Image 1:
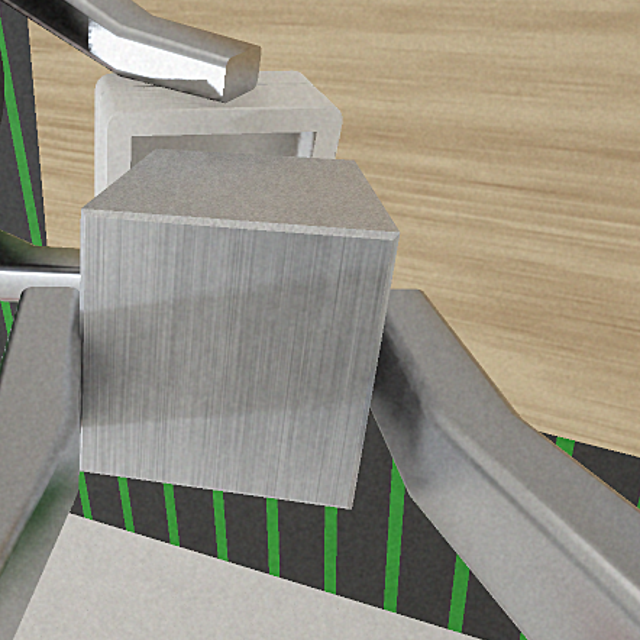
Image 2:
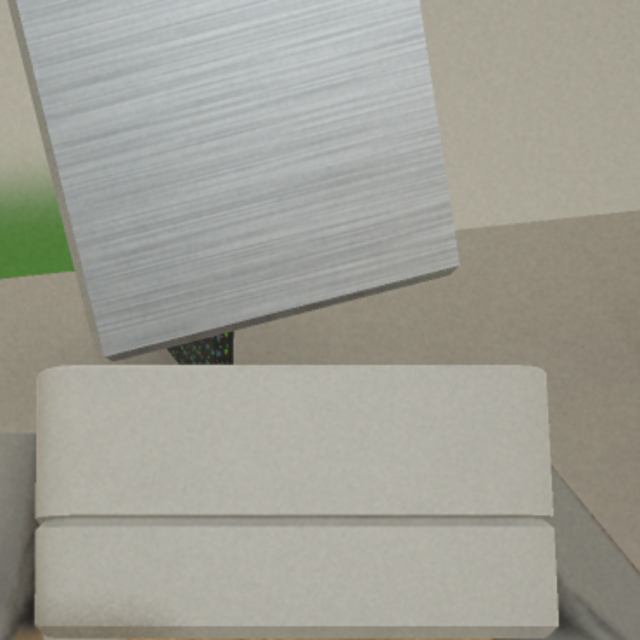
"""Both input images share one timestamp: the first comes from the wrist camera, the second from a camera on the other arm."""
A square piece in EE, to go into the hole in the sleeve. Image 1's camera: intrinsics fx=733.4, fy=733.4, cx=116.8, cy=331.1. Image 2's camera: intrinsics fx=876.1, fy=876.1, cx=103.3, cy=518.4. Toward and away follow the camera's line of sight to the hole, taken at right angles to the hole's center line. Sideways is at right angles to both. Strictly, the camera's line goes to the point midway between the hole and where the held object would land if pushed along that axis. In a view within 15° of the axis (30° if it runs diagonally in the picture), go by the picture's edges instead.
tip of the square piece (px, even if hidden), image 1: x=243, y=248
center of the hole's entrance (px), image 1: x=216, y=219
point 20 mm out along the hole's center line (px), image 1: x=238, y=265
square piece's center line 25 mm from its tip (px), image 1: x=236, y=284
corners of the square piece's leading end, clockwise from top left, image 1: x=160, y=152, x=349, y=163, x=323, y=340, x=151, y=322
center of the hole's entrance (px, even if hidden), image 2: x=252, y=419
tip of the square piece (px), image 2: x=246, y=319
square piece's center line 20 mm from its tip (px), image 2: x=212, y=155
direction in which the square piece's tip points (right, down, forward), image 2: [0.24, 0.94, 0.22]
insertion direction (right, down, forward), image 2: [0.00, 1.00, -0.10]
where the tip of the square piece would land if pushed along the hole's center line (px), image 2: x=248, y=424
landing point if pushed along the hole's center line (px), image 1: x=228, y=218
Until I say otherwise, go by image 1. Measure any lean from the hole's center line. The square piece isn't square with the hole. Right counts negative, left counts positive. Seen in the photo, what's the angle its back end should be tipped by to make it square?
-9°
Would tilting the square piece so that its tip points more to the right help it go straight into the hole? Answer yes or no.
no
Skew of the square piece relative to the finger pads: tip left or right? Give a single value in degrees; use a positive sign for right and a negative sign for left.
13
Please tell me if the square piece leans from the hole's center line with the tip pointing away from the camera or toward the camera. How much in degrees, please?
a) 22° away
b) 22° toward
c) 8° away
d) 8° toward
a
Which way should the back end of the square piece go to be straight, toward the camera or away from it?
Away from the camera, by 22°.
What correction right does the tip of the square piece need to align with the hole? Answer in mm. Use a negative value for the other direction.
-2.5
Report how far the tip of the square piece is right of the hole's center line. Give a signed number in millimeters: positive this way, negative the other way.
2.5
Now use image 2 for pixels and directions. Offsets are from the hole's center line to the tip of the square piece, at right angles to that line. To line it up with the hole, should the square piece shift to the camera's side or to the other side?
the camera's side
